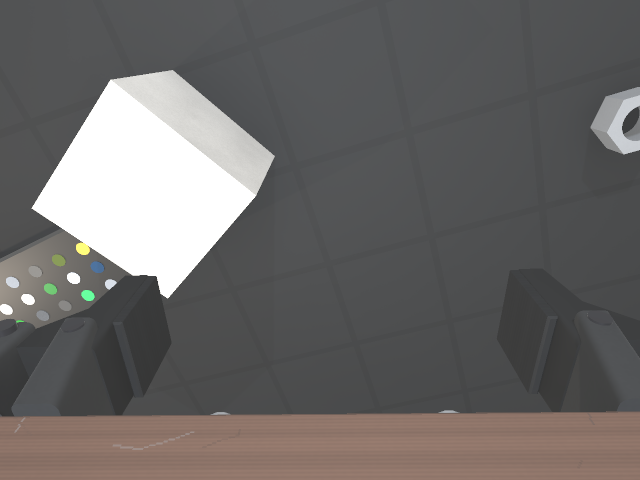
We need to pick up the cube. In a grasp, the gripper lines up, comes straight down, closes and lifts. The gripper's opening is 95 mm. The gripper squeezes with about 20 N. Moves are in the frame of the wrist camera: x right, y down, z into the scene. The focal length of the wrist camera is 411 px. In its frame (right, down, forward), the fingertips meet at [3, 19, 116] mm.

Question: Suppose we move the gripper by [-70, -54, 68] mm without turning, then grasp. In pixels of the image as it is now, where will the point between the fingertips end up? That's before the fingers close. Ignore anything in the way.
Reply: [171, 163]

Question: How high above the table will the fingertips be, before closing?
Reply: 28 mm

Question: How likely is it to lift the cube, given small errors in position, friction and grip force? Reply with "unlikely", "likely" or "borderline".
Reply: likely

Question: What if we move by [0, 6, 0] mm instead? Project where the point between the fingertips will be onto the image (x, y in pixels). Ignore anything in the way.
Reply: [331, 329]

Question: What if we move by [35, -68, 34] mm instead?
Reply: [425, 104]

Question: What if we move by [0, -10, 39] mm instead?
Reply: [328, 264]
